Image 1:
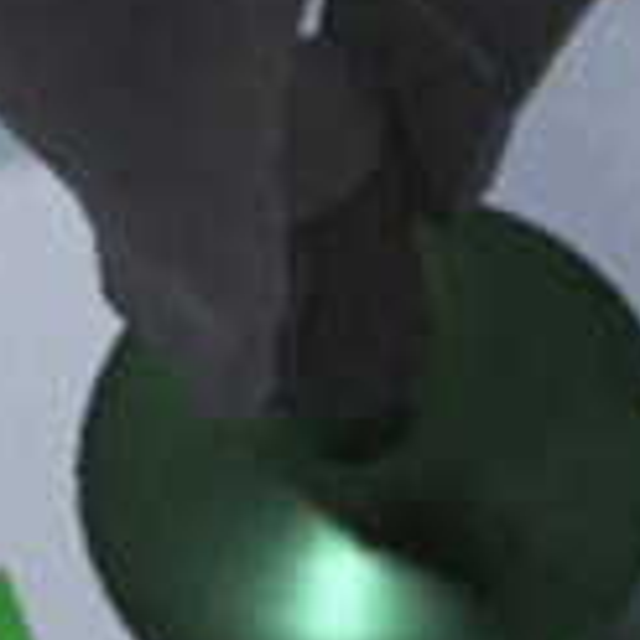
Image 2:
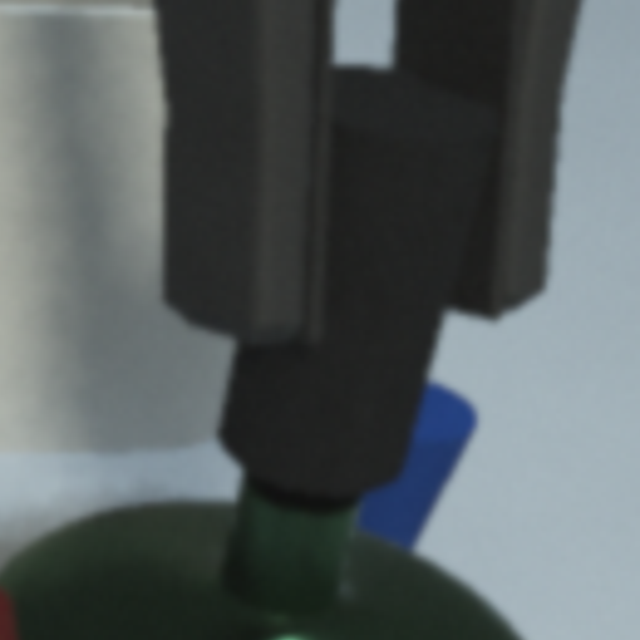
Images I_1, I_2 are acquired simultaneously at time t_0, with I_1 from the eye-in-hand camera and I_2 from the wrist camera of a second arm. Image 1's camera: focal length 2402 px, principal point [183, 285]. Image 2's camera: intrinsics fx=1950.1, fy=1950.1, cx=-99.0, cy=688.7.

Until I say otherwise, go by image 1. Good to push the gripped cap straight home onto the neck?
Yes. It's lined up and straight, so push it straight on.
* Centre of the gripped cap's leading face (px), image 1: [333, 332]
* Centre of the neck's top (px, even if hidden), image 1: [339, 351]
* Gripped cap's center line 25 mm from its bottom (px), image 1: [285, 177]
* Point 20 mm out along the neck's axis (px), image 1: [303, 233]
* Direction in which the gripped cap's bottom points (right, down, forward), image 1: [0.20, 0.48, 0.85]
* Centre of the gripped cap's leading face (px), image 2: [310, 449]
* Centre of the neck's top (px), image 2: [302, 482]
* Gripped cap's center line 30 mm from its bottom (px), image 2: [386, 124]
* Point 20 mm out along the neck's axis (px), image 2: [350, 279]
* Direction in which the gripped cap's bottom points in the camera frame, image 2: [-0.08, 0.80, 0.59]
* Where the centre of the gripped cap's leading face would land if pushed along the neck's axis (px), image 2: [302, 482]
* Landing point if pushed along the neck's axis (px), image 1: [339, 351]
